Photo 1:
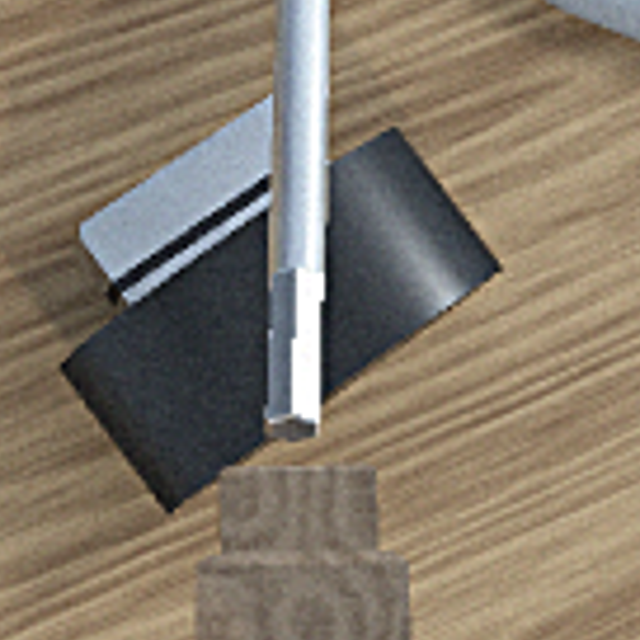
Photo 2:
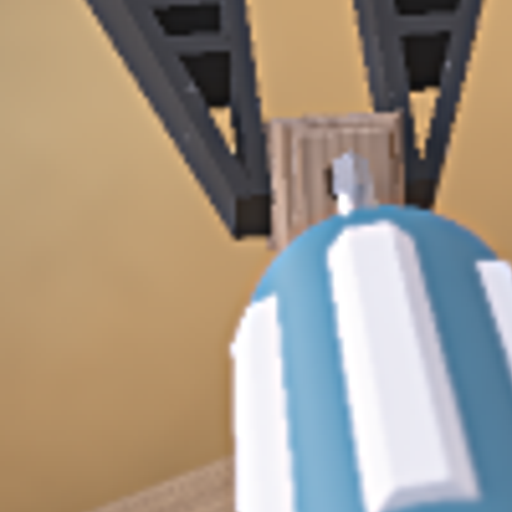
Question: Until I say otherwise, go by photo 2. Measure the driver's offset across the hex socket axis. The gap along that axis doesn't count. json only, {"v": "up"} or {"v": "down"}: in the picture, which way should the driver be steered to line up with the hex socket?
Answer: {"v": "down"}
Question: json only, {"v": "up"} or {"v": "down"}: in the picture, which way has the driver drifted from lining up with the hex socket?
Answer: {"v": "up"}
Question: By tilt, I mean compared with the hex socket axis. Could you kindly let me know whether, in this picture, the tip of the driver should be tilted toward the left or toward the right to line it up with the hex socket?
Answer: The tip should be tilted toward the left.
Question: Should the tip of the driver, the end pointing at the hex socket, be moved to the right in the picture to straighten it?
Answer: No
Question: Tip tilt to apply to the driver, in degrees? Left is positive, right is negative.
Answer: +2°
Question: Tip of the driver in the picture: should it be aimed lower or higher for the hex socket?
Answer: lower
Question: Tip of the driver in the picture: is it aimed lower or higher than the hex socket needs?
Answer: higher
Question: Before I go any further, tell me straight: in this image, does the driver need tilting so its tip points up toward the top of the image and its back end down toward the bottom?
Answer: No
